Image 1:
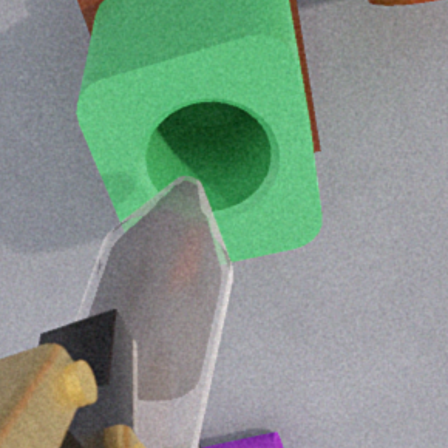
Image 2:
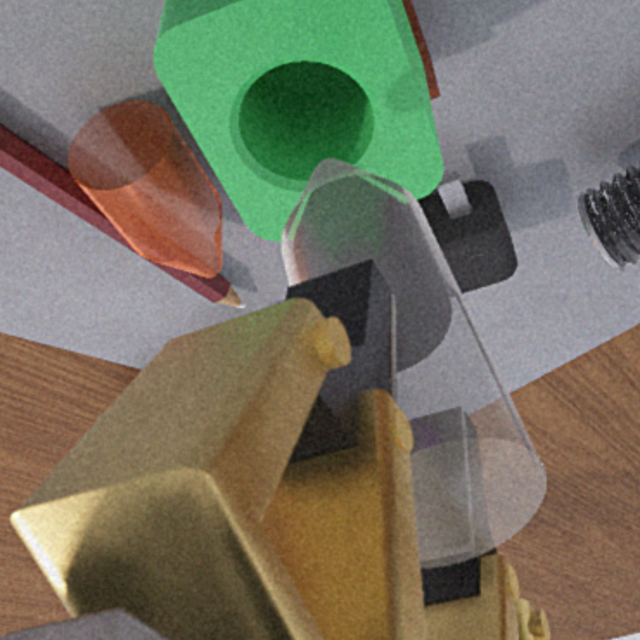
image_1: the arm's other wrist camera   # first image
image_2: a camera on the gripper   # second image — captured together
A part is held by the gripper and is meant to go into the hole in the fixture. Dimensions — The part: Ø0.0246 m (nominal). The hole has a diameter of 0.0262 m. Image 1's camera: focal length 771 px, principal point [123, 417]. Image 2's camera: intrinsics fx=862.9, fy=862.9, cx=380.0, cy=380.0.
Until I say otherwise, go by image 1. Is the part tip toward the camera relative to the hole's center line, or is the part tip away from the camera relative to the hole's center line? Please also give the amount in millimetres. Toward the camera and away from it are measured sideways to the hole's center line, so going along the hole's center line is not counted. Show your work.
Image 1: tip at [187, 188], hole at [207, 164]
Image 2: tip at [330, 173], hole at [307, 129]
Let g be the gap along the axis, d the offset away from image 1's camera, and s the offset to the right in image 1
s ≈ -3.9 mm
In image 1 it looks 4.4 mm out along the axis: 0.56 g + 0.83 d + 0.02 s = 4.4
In image 2 it looks 7.8 mm out along the axis: 0.53 g - 0.84 d + 0.08 s = 7.8
Solving: g = 11.5 mm, d = -2.4 mm
Final answer: Toward, 2.4 mm
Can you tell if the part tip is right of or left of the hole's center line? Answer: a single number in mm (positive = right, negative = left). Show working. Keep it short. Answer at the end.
Tip at [187, 188], hole at [207, 164]
Gap along the axis ≈ 11.6 mm
Pushed straight in, it lands at [189, 154]
Its miss has a component of 19.0 px left
Scale that way ≈ 4.85 px/mm
Offset = 19.0 / 4.85 = 3.9 mm
Final answer: -3.9
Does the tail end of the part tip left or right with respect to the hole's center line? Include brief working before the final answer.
Tip at [187, 188]
30 mm back along its center line: [156, 300]
If it were straight, that would be at [183, 293]
The difference has a component of 27.3 px left
At about 5.74 px/mm, that's 27.3 / 5.74 = 4.8 mm
Its tail end leans asin(4.8 / 30) = 9° that way, so its tip points right
Final answer: Left
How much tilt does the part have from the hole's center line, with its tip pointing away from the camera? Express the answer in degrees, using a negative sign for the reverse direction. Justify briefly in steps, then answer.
Tip at [187, 188]
30 mm back along its center line: [156, 300]
If it were straight, that would be at [183, 293]
The difference has a component of 8.3 px away from the camera
At about 4.24 px/mm, that's 8.3 / 4.24 = 2.0 mm
Its tail end leans asin(2.0 / 30) = 4° that way, so its tip points toward the camera
Final answer: -4
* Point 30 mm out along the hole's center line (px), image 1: [206, 260]
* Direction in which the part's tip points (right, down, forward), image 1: [0.23, -0.81, 0.54]
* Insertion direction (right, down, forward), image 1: [0.07, -0.79, 0.61]
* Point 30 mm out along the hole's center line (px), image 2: [309, 227]
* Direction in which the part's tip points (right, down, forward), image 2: [-0.22, -0.68, 0.70]
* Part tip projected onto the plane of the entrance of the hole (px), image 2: [328, 138]
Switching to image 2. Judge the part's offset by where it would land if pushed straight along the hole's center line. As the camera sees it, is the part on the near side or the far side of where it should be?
the far side
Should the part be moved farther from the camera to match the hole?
No
